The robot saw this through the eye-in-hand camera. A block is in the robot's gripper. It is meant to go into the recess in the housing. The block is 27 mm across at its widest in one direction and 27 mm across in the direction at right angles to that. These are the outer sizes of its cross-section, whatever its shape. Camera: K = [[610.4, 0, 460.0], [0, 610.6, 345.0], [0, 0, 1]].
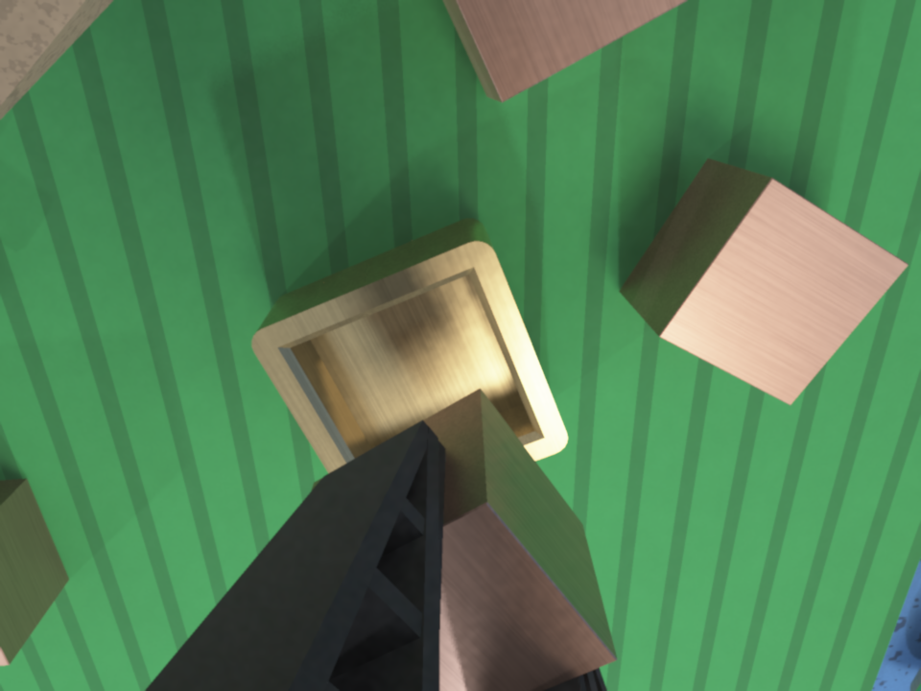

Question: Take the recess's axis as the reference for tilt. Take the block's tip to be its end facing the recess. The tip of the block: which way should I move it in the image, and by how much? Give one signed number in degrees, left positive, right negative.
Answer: 3°
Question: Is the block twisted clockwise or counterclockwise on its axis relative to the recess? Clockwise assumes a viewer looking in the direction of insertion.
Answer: Counterclockwise
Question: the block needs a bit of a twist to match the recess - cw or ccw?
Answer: cw
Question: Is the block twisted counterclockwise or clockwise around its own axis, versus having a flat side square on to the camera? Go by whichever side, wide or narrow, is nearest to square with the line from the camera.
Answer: Counterclockwise
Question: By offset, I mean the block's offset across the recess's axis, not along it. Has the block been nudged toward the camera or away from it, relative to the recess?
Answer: Away from it
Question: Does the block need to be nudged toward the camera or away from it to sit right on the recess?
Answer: Toward it
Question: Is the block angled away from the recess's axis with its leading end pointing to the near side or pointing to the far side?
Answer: Near side
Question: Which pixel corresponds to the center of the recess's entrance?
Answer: (417, 394)
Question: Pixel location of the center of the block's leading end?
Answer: (451, 503)
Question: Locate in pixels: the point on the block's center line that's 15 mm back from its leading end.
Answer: (449, 589)
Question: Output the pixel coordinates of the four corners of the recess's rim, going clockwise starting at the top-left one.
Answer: (288, 351), (469, 277), (536, 434), (373, 495)
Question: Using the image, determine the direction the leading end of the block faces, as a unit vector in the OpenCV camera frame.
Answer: [0.00, -0.45, 0.89]
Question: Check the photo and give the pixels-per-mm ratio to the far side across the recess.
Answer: 5.3
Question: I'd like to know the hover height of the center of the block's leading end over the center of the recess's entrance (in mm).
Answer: 21.2
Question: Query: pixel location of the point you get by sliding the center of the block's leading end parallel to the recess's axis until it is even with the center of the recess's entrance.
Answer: (446, 423)
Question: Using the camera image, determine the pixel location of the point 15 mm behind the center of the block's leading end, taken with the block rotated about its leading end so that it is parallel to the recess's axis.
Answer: (456, 585)
